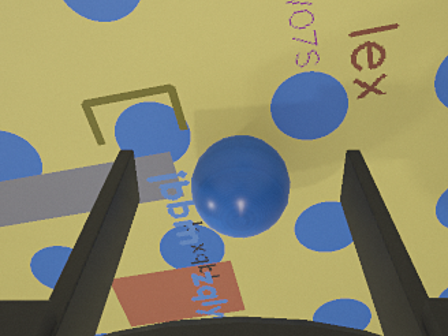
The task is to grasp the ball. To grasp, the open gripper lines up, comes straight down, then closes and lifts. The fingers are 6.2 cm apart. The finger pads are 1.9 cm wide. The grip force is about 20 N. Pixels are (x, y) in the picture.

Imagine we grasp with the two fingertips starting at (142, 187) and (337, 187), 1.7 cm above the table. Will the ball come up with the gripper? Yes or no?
Yes
